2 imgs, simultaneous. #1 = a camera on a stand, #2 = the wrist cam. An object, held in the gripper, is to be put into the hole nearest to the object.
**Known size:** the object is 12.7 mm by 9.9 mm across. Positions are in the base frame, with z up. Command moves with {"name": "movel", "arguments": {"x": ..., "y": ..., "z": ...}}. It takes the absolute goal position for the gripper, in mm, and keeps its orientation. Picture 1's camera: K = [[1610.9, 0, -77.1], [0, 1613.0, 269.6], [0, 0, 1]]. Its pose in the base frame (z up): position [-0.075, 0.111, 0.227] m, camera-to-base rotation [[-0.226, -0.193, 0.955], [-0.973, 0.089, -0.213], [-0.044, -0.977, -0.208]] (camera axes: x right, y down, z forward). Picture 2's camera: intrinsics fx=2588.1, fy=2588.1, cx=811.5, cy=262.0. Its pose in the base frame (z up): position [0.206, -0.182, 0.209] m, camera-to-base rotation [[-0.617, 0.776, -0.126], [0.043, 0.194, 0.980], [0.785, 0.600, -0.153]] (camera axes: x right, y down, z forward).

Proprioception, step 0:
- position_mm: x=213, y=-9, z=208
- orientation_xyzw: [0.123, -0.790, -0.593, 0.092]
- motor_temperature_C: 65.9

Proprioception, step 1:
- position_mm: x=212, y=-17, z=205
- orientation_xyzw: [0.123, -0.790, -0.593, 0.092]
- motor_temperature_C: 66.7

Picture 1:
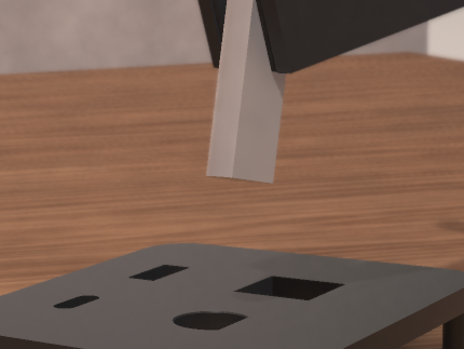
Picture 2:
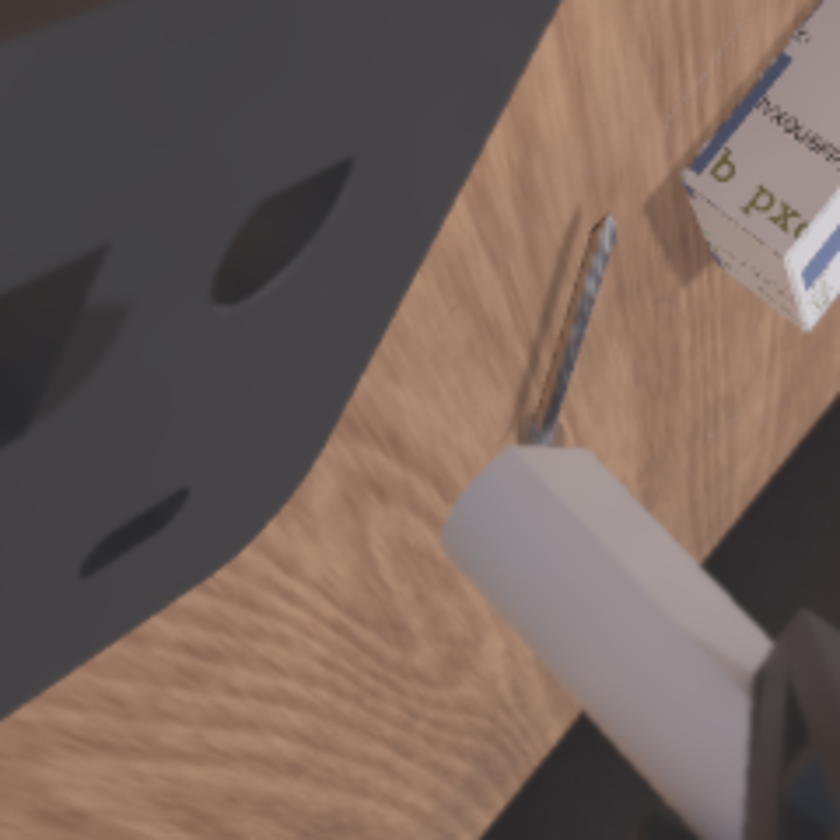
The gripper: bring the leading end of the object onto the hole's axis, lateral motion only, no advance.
{"name": "movel", "arguments": {"x": 208, "y": -9, "z": 205}}
